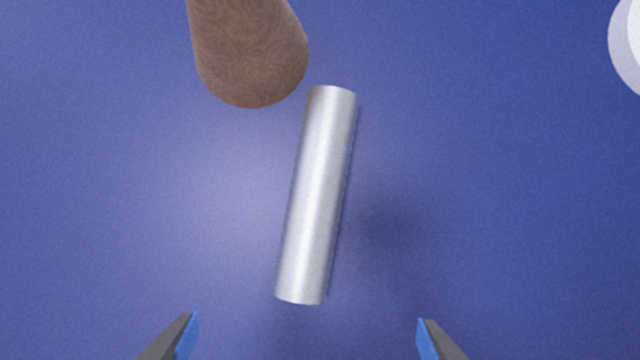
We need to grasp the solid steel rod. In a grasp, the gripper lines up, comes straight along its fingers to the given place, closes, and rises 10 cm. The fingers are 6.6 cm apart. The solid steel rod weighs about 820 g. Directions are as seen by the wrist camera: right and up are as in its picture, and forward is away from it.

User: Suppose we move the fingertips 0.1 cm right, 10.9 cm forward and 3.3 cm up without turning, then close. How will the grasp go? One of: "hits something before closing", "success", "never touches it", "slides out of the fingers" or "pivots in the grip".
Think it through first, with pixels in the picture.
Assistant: Open fingertips: [257, 197] and [373, 201]
Their height above the table: 3.0 cm
Way in: clear.
The fingers overlap it by 0.4 cm from their tips.
They meet a corner or a slope.
That's too steep for friction to hold.
Answer: slides out of the fingers
